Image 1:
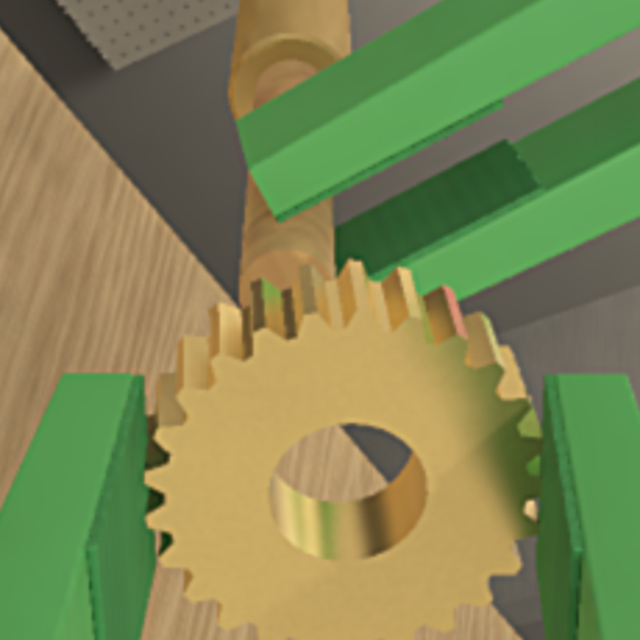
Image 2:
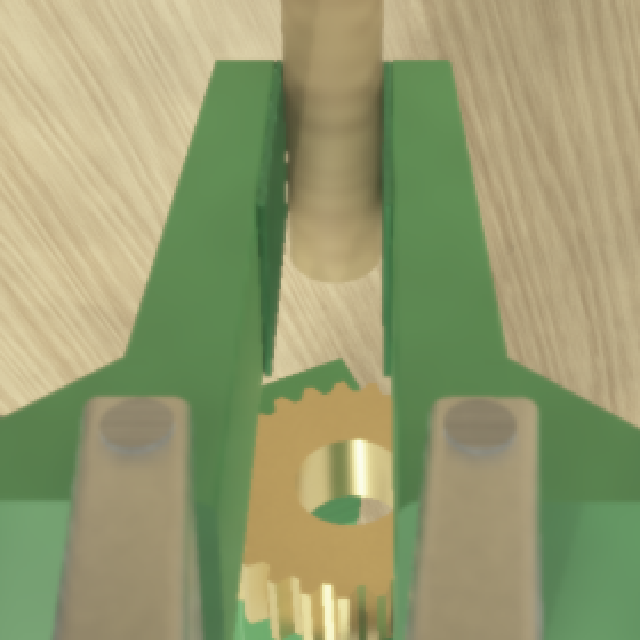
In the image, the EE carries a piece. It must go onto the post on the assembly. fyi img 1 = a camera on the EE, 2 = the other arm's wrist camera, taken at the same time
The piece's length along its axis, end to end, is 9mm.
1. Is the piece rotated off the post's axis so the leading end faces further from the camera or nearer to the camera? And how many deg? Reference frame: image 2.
Further, 3°
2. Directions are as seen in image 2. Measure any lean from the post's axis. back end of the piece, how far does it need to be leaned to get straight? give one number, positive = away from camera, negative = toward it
+3°
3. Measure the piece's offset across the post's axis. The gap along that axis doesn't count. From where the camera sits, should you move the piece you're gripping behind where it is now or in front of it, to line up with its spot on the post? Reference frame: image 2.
Behind
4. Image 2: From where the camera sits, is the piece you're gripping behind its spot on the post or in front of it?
In front
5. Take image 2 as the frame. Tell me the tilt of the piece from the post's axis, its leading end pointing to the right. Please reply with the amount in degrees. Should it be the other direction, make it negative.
-1
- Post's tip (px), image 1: (287, 294)
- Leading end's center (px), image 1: (340, 437)
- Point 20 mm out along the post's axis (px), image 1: (285, 388)
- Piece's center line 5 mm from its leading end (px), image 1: (344, 467)
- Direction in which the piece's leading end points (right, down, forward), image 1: [-0.09, -0.46, 0.88]
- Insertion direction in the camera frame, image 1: [-0.04, -0.46, 0.89]
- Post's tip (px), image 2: (335, 251)
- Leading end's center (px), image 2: (350, 481)
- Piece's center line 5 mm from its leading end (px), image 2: (351, 512)
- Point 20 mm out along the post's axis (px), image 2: (337, 387)
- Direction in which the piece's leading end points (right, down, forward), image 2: [-0.02, -0.85, -0.53]
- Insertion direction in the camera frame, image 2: [0.01, -0.82, -0.57]
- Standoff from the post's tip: 30.3 mm
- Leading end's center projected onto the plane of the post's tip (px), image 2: (348, 281)
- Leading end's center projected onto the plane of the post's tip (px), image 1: (334, 286)
